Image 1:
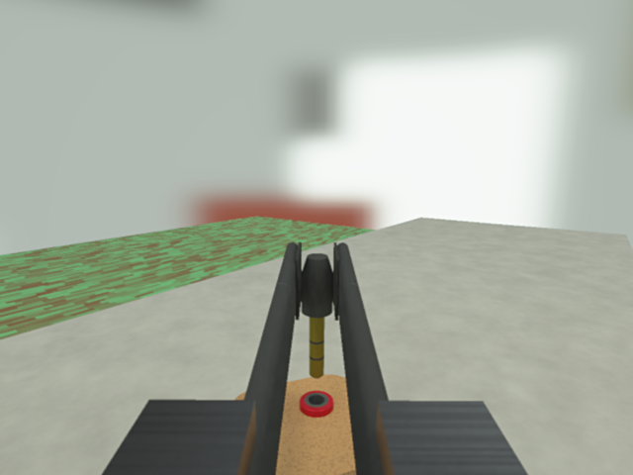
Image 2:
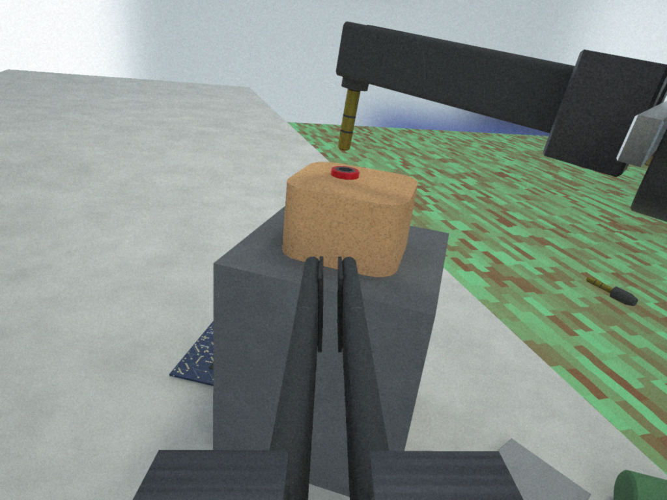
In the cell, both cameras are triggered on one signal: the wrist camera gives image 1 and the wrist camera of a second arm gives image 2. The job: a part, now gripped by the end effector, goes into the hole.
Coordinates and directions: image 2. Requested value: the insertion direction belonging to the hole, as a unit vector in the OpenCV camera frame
[-0.11, 0.90, 0.41]
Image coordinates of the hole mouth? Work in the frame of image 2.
(345,169)
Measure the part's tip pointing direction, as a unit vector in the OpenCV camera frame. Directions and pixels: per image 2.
[-0.16, 0.88, 0.45]
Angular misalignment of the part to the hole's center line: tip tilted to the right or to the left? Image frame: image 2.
left
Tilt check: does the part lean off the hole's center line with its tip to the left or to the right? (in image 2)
left
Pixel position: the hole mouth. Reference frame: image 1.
(316,399)
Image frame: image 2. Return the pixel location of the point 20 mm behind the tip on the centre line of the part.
(350,109)
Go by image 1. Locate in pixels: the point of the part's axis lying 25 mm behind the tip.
(316,321)
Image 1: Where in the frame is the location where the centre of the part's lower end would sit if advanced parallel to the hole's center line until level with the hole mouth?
(316,396)
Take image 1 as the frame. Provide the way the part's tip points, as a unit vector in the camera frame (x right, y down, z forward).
[-0.01, 0.97, 0.26]
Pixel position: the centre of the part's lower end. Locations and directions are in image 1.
(316,375)
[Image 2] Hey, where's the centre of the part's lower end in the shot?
(343,149)
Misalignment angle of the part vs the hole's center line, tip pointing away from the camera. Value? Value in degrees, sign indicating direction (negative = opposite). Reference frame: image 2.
2
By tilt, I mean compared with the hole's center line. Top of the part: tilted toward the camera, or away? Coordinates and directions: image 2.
Toward
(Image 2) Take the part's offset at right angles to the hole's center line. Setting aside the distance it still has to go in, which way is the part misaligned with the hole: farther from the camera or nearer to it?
Farther
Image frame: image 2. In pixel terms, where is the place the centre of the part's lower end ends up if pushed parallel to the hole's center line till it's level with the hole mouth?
(341,168)
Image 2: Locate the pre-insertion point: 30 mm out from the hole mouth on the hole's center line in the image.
(352,109)
